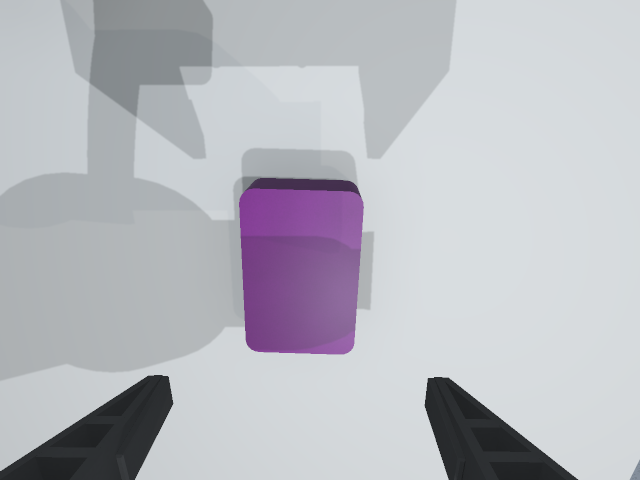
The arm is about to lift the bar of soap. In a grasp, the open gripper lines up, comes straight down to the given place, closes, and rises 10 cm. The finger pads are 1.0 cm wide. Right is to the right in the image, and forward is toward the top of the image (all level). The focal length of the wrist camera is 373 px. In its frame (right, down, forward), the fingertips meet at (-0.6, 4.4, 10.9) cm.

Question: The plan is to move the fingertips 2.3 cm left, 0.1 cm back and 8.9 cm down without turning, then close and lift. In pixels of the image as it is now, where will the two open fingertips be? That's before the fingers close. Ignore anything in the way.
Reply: (194, 267) and (336, 268)

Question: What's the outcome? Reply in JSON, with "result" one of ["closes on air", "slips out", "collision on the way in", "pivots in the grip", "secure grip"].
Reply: {"result": "collision on the way in"}
